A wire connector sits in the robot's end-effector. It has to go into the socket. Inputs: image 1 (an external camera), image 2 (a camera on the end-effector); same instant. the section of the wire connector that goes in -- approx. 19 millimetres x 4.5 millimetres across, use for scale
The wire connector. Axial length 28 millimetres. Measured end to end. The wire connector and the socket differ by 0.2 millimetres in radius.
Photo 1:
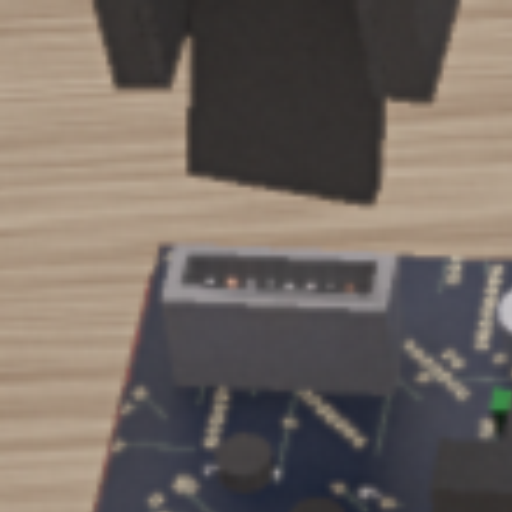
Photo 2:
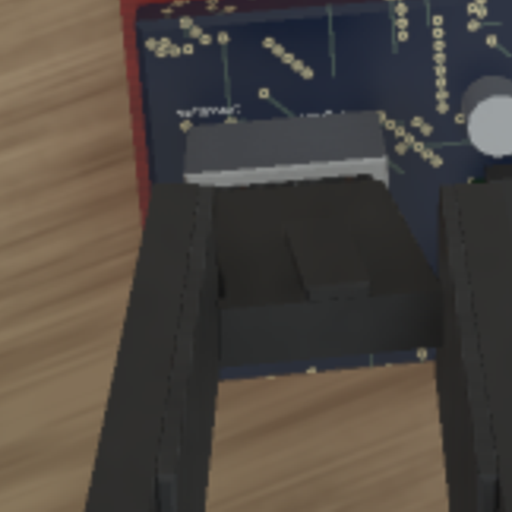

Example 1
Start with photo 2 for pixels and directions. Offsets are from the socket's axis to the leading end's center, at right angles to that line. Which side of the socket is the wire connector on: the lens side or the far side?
the lens side
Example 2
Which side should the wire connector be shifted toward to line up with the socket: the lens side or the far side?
the far side
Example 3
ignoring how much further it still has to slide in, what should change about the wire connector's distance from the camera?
make it farther
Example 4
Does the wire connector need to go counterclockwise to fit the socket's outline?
Yes
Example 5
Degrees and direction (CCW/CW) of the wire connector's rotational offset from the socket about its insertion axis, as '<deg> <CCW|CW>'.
4 CW
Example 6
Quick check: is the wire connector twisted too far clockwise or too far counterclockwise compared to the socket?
clockwise
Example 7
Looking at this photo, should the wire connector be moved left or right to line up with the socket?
It should be moved left.
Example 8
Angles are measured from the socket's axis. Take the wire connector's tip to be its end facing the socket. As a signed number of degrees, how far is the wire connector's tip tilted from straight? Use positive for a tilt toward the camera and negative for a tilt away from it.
-7°
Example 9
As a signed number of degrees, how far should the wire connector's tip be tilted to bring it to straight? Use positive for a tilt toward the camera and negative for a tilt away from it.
+7°
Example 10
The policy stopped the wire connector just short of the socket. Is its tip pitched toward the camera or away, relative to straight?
Its tip is pitched away from the camera.
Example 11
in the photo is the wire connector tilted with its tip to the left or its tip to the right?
left
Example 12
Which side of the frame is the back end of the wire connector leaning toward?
Right
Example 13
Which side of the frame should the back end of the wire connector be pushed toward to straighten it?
Left
